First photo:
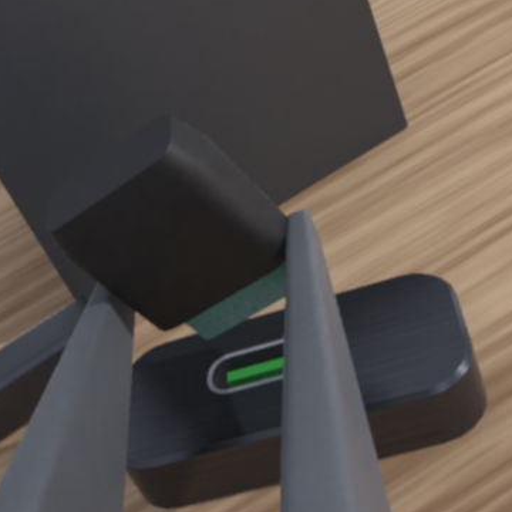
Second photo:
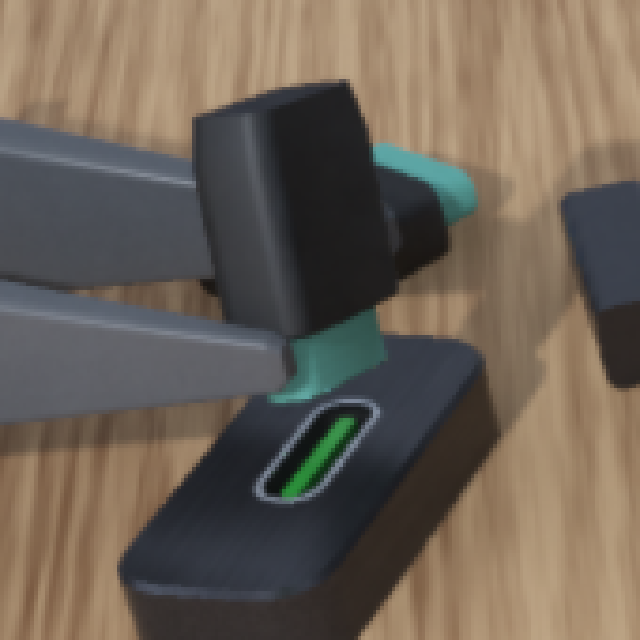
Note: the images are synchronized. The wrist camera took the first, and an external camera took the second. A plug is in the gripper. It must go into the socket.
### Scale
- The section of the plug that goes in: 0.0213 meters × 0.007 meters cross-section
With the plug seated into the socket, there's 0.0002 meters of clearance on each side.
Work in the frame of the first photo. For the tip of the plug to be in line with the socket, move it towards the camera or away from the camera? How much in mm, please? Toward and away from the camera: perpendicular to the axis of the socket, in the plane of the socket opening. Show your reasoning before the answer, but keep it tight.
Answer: The first photo: tip at (252, 299), socket at (274, 360)
The second photo: tip at (328, 380), socket at (318, 449)
Let g be the gap along the axis, d the offset away from the first photo's camera, and s the offset to the right in the first photo
s ≈ 1.2 mm
In the first photo it looks 10.1 mm out along the axis: 0.76 g + 0.66 d = 10.1
In the second photo it looks 3.3 mm across the axis (right is positive): 0.96 d - 0.27 s = 3.3
Solving: g = 10.0 mm, d = 3.8 mm
Answer: towards, 3.8 mm

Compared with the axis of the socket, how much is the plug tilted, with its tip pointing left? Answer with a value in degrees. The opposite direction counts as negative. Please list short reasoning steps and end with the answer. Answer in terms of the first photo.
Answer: Tip at (252, 299)
30 mm back along its center line: (124, 188)
If it were straight, that would be at (178, 147)
The difference has a component of 66.7 px left
At about 7.07 px/mm, that's 66.7 / 7.07 = 9.4 mm
Its tail end leans asin(9.4 / 30) = 18° that way, so its tip points right
Answer: -18

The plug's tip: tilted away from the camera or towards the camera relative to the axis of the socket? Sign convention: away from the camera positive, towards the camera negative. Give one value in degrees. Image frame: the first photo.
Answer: 2
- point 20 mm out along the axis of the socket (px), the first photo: (229, 269)
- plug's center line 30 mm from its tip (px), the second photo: (278, 129)
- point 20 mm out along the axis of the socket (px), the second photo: (281, 306)
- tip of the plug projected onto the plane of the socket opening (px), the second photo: (346, 452)
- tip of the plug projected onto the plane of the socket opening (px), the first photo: (274, 344)
